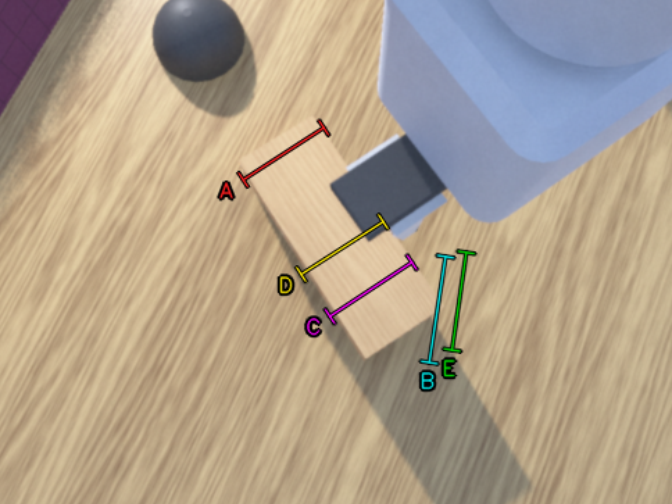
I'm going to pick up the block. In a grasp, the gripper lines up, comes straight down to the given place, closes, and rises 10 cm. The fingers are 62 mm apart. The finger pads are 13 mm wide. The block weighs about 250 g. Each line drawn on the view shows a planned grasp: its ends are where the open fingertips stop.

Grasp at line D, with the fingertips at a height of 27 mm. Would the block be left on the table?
No
